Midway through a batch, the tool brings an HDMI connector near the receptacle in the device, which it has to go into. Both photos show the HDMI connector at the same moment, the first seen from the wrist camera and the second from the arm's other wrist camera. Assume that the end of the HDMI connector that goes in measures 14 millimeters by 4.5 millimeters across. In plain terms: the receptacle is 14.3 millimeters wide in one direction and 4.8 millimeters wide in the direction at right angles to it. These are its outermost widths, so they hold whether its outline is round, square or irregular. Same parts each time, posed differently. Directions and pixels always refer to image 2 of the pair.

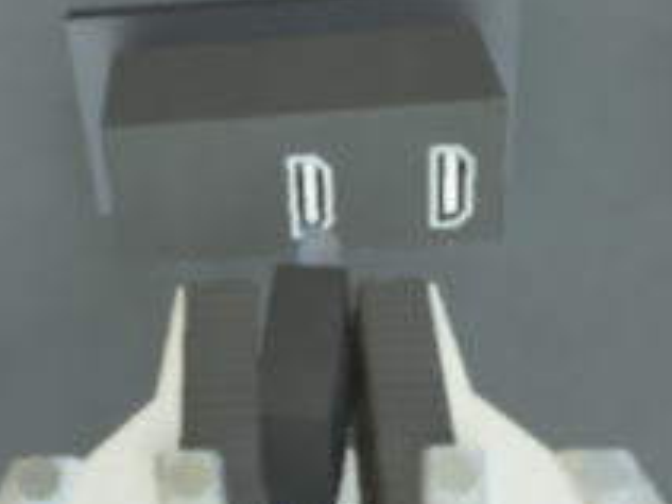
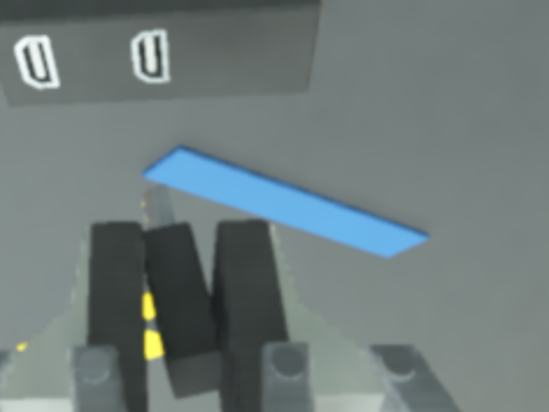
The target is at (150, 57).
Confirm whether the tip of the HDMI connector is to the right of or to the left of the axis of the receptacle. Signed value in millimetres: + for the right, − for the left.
0.2

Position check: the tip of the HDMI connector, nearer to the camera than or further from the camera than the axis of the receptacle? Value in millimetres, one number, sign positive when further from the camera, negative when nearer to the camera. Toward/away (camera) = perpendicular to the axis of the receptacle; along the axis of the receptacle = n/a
10.1

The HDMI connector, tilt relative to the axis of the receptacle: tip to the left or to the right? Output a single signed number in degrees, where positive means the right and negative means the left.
-10

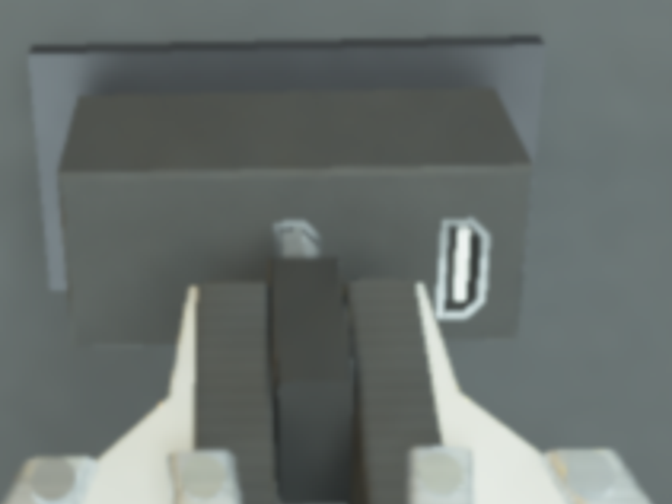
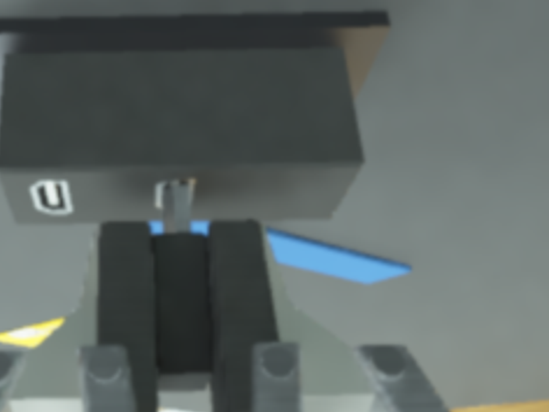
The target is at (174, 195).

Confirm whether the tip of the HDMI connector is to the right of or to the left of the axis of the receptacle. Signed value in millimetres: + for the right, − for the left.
0.0

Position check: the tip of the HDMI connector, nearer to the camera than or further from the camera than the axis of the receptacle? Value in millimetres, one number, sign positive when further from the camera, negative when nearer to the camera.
0.0

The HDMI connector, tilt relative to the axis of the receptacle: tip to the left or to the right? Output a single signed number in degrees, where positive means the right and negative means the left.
0

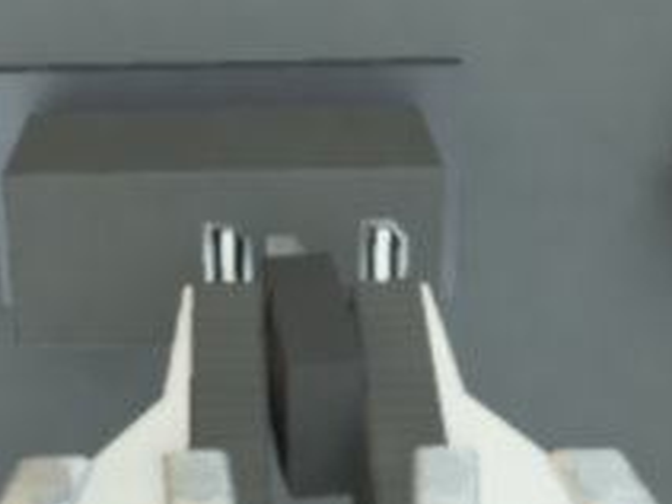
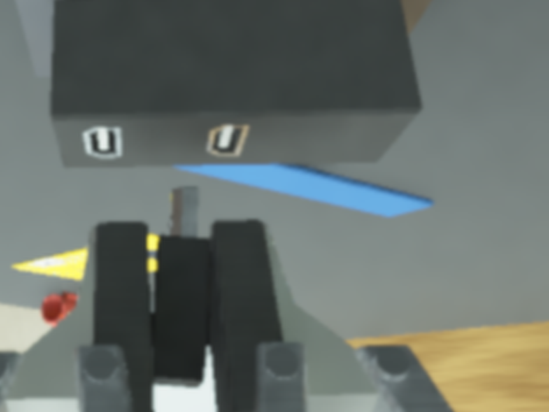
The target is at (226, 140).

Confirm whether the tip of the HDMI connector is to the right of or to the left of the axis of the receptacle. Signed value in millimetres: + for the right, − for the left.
-8.2

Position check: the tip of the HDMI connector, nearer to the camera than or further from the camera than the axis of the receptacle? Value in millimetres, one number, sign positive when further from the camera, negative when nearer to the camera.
3.1

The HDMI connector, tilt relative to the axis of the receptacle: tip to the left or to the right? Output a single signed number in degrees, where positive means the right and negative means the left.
5

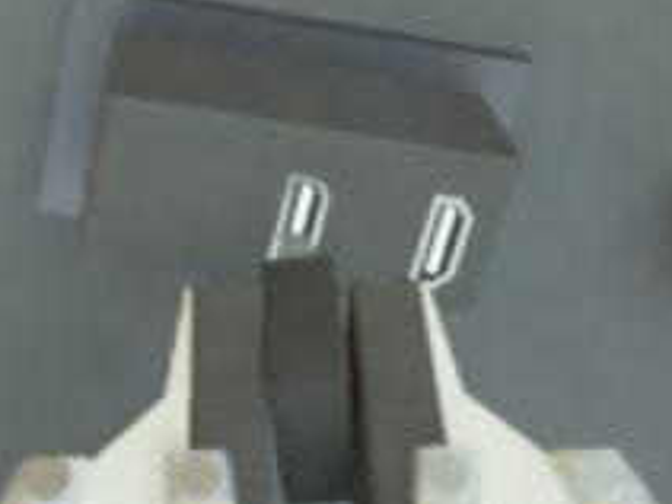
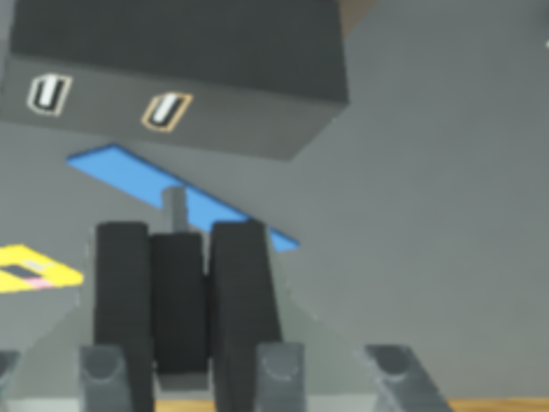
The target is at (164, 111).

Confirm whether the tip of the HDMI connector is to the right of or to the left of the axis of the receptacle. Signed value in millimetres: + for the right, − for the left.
2.3

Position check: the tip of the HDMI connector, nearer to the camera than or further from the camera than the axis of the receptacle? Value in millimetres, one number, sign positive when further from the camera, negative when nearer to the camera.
2.4

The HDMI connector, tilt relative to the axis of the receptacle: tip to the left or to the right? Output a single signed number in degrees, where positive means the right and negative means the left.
-4

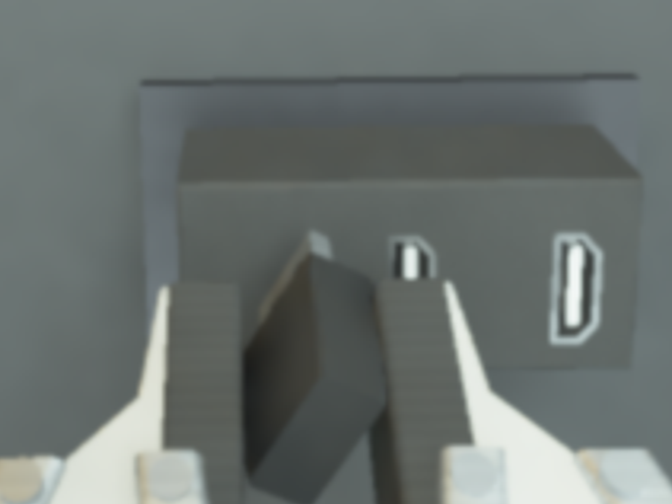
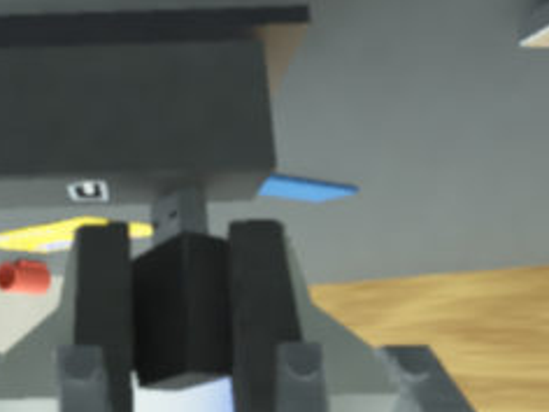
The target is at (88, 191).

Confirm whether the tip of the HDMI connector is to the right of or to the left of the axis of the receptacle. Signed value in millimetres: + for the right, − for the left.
15.3

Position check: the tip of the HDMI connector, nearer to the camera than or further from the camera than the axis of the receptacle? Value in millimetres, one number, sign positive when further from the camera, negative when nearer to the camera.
3.1

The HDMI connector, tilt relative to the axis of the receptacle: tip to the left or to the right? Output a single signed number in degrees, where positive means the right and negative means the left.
1

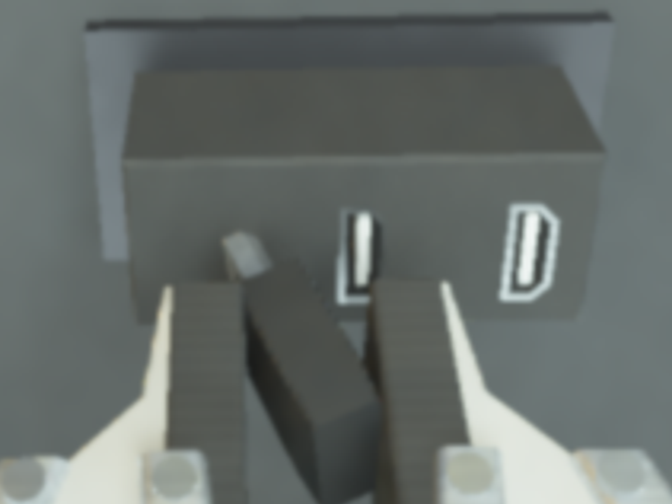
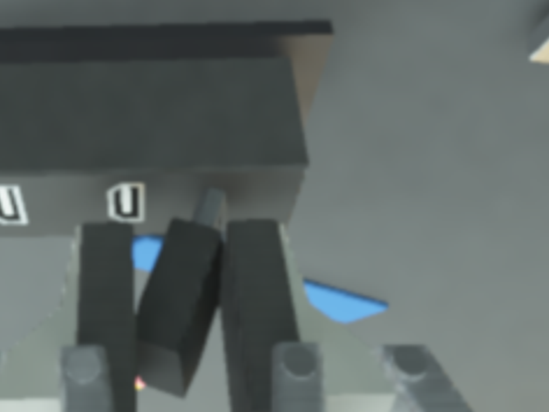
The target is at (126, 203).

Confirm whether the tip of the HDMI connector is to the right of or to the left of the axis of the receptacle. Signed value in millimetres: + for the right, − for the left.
16.0

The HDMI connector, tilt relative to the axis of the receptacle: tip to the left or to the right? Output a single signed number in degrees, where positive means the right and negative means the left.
22
